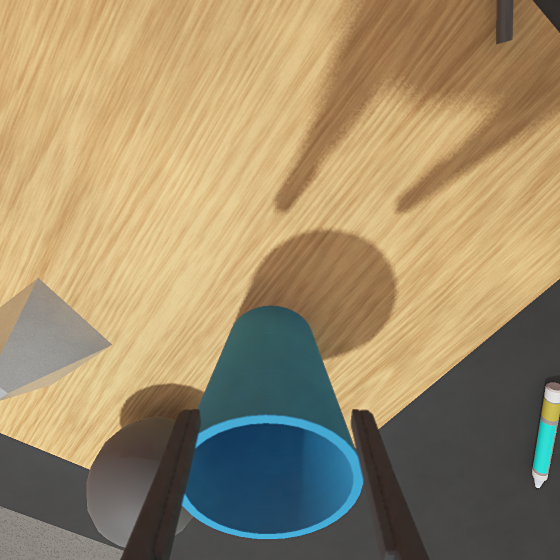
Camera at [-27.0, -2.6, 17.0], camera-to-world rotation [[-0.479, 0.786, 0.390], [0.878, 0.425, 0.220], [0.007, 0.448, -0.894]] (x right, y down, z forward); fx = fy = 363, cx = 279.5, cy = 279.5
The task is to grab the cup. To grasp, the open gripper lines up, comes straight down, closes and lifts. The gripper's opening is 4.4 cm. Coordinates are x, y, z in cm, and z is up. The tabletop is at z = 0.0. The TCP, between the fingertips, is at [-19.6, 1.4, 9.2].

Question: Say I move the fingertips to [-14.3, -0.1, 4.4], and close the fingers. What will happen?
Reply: It's held firmly, and lifts cleanly.

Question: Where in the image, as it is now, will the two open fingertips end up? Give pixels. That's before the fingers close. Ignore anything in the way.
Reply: [145, 396] and [240, 396]

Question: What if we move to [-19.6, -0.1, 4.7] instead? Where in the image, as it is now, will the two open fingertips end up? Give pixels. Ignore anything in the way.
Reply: [187, 313] and [298, 313]

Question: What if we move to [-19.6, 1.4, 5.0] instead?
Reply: [221, 331] and [331, 332]
